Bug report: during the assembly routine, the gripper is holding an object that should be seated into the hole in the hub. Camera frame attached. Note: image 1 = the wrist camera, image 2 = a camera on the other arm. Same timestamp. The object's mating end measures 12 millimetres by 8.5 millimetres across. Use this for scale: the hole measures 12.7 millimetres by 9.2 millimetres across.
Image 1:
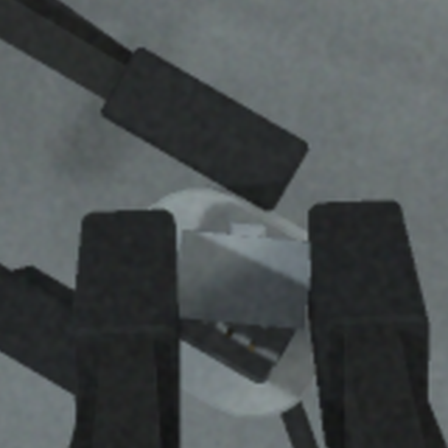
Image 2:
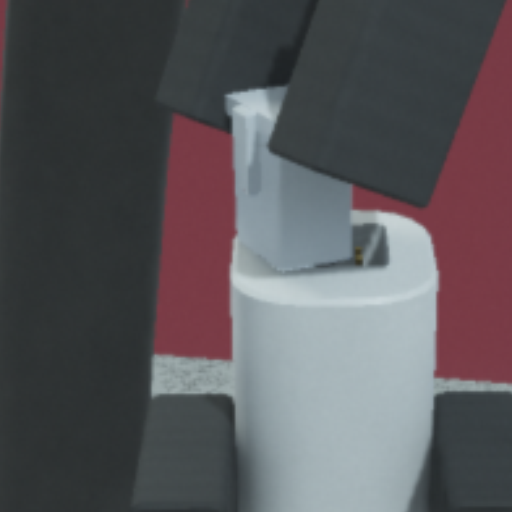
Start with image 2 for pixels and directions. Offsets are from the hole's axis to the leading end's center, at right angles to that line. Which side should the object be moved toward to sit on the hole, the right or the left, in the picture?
right

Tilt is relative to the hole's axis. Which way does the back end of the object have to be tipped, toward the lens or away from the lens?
Toward the lens

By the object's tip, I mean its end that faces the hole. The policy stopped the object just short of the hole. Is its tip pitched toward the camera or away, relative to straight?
Its tip is pitched toward the camera.

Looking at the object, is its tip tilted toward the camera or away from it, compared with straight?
toward

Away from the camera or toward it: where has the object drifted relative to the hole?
Toward it

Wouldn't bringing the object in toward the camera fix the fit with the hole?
No

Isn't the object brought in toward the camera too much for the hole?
Yes

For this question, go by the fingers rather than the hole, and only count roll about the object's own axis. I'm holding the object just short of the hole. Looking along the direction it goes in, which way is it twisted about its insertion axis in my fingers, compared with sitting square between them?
Clockwise

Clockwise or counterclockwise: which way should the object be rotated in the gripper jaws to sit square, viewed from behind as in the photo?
Counterclockwise

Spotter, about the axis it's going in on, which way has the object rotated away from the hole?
Counterclockwise
